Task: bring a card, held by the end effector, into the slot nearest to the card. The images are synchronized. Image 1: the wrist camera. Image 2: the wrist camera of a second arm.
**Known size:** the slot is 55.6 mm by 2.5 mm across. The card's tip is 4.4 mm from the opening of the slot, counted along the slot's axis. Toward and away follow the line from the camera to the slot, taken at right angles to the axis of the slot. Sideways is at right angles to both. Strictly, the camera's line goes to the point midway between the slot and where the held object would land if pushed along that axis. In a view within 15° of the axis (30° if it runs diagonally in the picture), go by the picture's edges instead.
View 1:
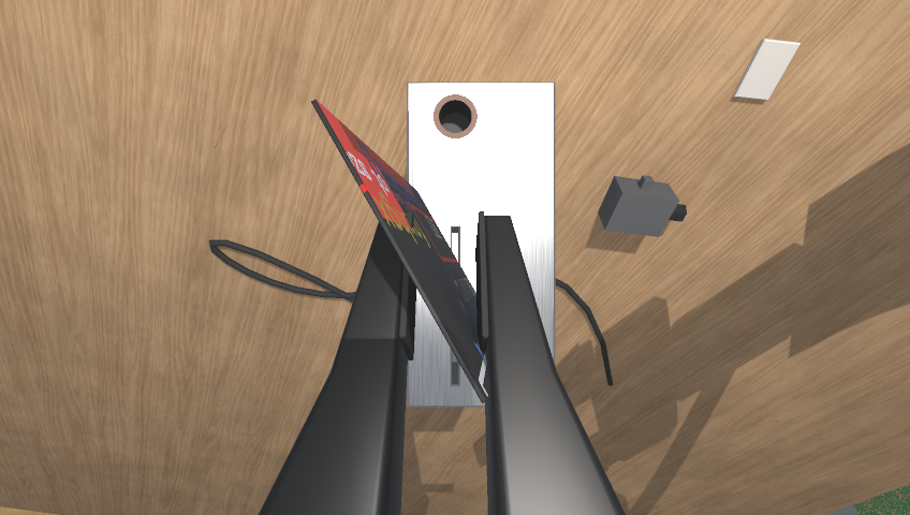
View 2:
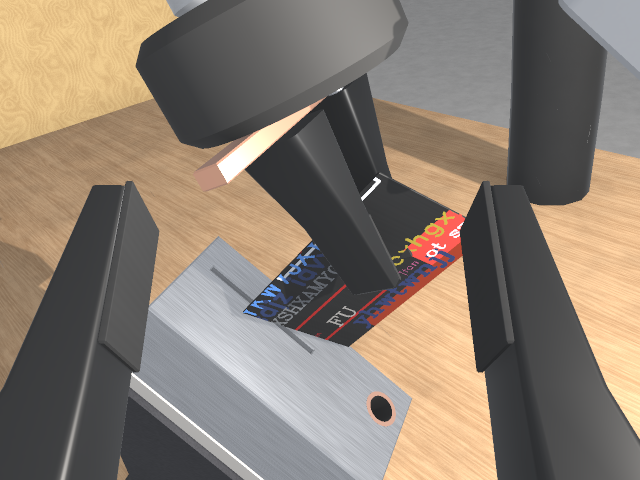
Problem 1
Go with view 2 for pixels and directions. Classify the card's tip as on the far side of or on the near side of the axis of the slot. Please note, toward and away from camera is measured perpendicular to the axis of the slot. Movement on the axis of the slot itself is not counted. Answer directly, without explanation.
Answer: Far side
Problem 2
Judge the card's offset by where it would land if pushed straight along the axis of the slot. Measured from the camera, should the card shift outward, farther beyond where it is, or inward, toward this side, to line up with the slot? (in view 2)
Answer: Inward
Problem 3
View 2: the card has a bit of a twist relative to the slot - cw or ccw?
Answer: ccw
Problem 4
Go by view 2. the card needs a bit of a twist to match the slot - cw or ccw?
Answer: cw
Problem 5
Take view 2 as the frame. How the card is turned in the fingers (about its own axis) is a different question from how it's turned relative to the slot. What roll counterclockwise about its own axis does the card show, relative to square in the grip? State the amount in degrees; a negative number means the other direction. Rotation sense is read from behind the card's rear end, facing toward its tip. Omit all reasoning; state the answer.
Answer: 30.1
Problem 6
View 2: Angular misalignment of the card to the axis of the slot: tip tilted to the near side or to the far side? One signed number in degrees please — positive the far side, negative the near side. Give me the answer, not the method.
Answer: -6.3
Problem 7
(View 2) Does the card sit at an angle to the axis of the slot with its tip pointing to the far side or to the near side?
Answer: Near side
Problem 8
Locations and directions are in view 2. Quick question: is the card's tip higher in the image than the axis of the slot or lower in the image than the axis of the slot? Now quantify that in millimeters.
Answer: 16.7 mm lower
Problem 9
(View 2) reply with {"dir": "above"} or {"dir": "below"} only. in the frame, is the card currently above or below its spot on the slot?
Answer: {"dir": "below"}
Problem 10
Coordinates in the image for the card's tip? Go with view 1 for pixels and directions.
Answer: (455, 258)
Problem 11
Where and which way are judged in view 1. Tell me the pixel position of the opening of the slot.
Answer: (455, 306)
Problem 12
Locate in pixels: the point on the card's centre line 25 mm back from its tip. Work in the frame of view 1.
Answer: (446, 256)
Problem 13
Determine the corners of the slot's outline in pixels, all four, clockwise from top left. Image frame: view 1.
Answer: (451, 227), (458, 227), (458, 385), (451, 385)
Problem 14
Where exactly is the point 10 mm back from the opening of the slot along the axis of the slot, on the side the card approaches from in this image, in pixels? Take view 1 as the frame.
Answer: (455, 309)
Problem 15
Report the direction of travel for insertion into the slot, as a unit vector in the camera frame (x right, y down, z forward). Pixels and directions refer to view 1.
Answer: [0.00, 0.00, 1.00]
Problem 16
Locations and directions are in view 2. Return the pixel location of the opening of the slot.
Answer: (262, 309)
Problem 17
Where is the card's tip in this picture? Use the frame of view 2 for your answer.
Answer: (298, 330)
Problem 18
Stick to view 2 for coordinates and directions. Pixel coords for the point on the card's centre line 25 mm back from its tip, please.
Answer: (333, 298)
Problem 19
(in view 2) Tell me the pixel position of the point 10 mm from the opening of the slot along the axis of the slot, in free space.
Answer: (273, 298)
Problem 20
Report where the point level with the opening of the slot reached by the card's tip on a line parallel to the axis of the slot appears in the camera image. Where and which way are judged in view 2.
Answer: (293, 334)
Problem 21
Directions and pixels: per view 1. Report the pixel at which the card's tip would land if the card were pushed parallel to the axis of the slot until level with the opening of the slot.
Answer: (455, 258)
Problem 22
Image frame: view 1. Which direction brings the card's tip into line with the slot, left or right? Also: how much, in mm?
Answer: 0.0 mm
